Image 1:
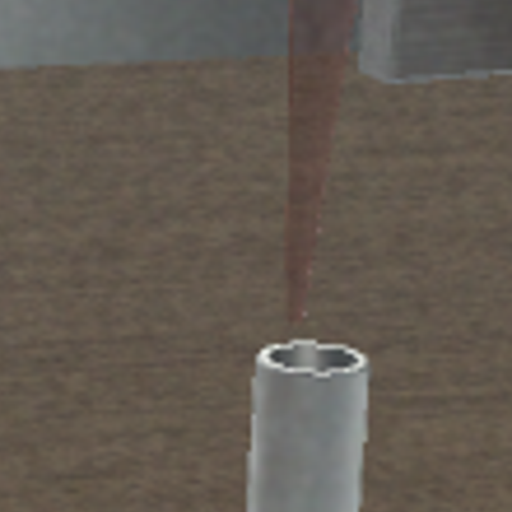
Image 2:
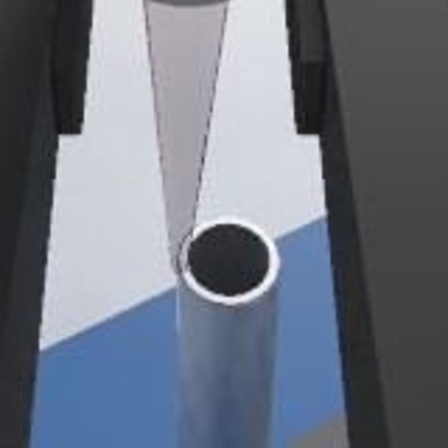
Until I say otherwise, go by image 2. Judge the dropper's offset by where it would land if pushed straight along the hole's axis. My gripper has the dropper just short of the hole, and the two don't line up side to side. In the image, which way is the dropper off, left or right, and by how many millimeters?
Left, 6 mm

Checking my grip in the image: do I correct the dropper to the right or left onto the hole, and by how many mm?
Right, 6 mm

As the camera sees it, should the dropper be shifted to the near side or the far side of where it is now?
the far side
